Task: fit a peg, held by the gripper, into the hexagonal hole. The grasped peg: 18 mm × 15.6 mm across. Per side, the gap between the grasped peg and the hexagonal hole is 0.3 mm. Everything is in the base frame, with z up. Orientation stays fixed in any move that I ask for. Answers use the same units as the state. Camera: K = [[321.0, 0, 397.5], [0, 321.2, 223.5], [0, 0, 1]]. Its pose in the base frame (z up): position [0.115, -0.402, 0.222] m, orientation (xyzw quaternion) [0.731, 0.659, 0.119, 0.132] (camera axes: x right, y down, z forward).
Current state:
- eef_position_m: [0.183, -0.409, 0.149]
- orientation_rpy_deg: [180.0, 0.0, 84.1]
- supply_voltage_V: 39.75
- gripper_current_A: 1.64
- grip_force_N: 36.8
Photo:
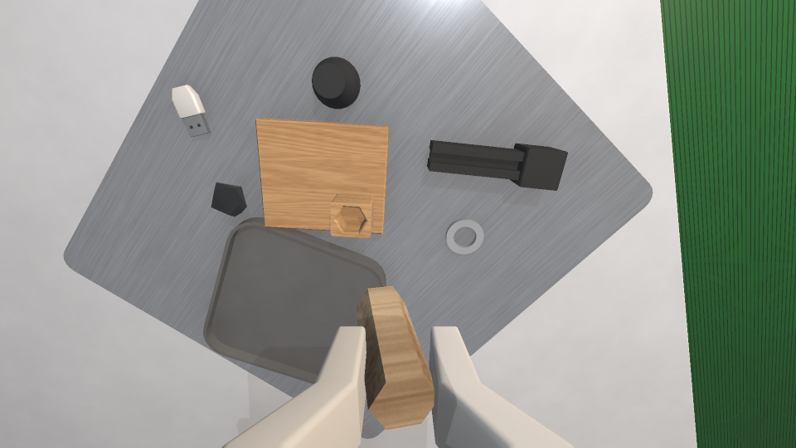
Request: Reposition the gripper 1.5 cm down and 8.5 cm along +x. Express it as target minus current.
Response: [0.085, 0.000, -0.015]

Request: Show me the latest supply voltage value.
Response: 39.75 V
